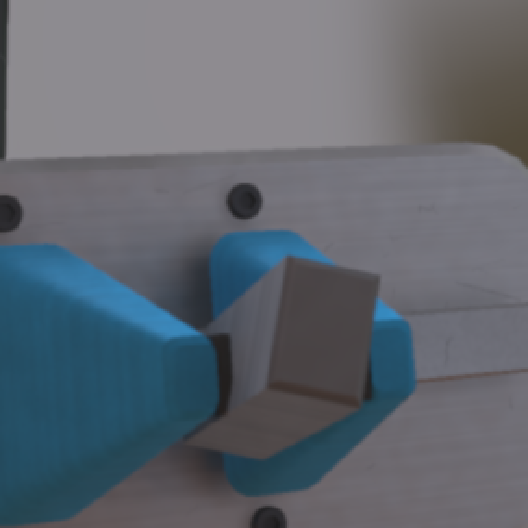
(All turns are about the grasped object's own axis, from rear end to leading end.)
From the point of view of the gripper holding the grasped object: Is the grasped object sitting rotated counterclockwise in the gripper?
yes
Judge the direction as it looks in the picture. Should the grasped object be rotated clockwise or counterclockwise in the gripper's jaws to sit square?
counterclockwise
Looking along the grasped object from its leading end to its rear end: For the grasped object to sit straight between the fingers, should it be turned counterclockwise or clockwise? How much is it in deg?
counterclockwise, 18°
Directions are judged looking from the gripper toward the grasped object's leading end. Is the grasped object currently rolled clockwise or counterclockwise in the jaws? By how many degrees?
counterclockwise, 18°
